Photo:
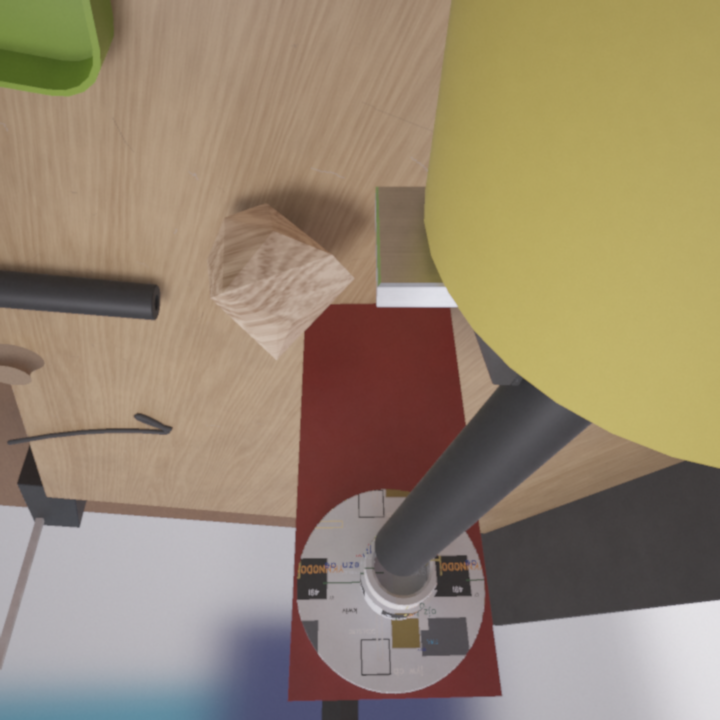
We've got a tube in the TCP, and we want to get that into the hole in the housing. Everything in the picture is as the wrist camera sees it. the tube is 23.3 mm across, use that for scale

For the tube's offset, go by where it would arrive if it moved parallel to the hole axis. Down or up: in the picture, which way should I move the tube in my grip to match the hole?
down
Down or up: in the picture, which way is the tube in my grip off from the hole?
up
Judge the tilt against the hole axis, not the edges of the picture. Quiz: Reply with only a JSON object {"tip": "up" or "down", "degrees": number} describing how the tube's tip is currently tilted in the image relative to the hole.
{"tip": "down", "degrees": 8}
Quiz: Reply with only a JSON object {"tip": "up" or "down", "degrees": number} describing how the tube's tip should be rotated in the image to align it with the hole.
{"tip": "up", "degrees": 8}
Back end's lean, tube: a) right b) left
a
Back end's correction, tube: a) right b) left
b
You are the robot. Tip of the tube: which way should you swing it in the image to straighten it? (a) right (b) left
a
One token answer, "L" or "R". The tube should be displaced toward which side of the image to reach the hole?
R
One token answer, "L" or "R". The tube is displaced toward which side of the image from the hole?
L
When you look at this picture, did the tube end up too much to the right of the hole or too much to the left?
left
